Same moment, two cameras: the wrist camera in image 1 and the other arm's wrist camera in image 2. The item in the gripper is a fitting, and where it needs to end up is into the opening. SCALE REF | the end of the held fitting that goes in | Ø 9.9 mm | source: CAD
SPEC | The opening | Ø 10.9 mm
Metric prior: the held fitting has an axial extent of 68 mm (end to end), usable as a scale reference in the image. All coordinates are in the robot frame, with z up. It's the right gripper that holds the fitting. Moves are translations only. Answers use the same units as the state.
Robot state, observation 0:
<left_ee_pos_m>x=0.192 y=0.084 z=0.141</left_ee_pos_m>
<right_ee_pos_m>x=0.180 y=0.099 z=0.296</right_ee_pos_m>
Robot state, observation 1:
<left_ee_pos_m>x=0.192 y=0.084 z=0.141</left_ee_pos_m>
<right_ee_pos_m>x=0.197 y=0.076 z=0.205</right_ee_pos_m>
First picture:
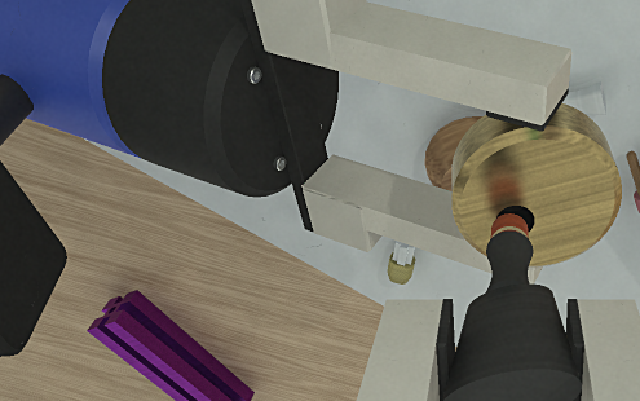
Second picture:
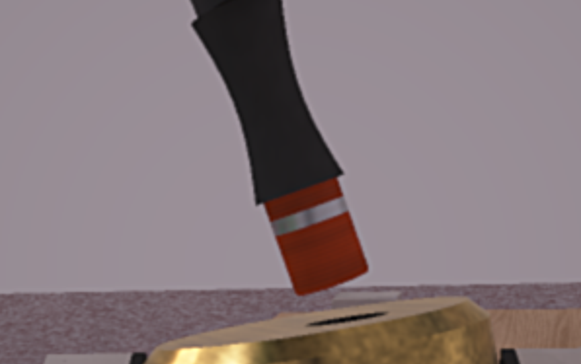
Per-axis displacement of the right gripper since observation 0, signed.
x=0.017 y=-0.023 z=-0.091
